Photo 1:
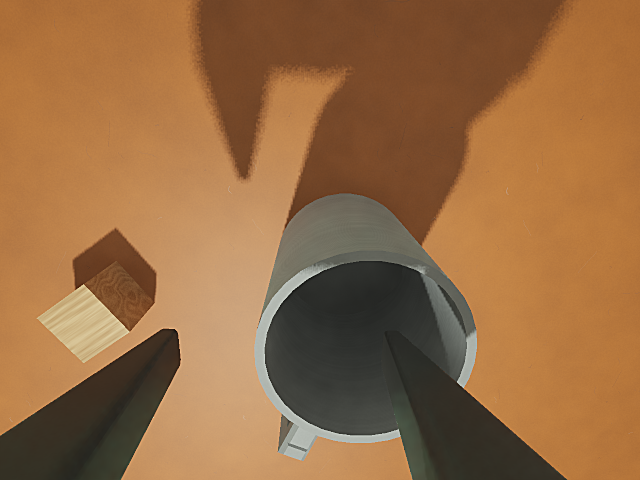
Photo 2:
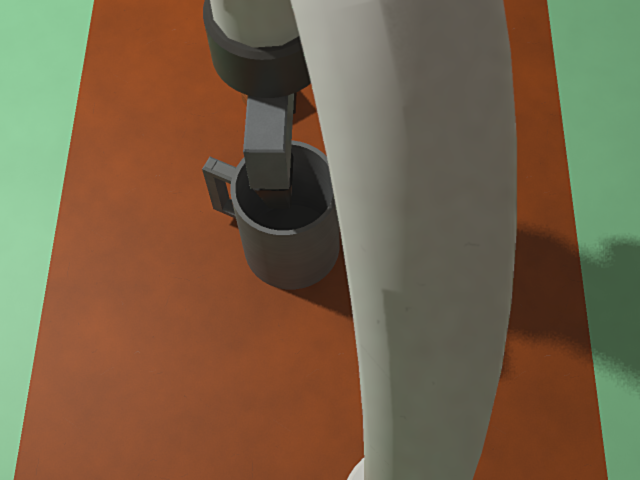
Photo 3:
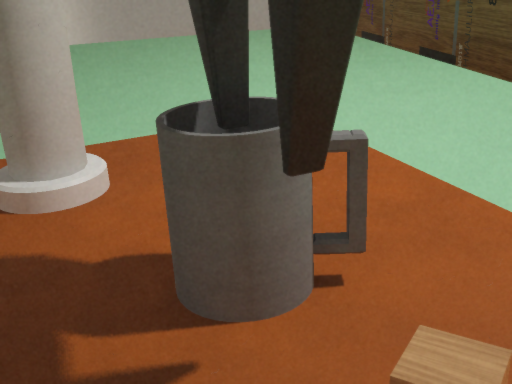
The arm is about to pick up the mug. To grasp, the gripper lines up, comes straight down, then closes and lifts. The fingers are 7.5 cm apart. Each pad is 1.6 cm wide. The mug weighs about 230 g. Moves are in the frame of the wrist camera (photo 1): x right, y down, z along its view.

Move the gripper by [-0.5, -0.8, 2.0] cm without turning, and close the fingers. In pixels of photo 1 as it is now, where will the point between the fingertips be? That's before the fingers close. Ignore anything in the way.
[274, 316]

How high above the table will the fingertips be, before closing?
6.5 cm

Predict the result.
It's held firmly, and lifts cleanly.

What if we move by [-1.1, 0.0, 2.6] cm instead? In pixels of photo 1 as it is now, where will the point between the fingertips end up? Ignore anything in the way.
[263, 330]

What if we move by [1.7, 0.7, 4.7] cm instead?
[324, 333]

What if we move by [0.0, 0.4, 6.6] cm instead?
[293, 319]

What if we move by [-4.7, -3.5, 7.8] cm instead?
[214, 248]

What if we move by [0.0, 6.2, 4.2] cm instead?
[290, 450]

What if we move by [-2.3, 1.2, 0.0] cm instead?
[219, 379]

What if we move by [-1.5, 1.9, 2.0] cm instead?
[250, 377]

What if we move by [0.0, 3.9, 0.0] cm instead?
[281, 452]
